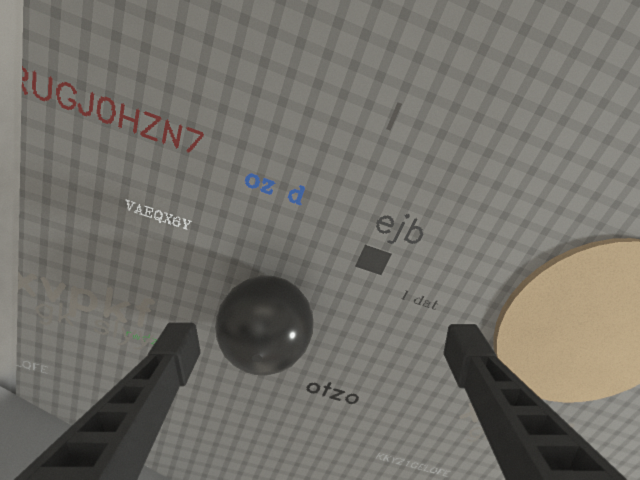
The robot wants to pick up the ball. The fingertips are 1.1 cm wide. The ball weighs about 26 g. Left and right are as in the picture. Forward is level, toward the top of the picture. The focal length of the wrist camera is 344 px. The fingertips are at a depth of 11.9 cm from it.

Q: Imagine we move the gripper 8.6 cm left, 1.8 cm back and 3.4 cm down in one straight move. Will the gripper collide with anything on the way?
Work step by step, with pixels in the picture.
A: Path of the gripper's tip: [321, 338] to [134, 321]
Height above the table: 5.4 cm to 2.1 cm
After 5.7 cm, a finger hits the ball at [300, 339].
Answer: Yes.

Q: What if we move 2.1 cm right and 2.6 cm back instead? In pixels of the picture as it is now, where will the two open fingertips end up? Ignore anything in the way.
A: [263, 393] and [491, 395]
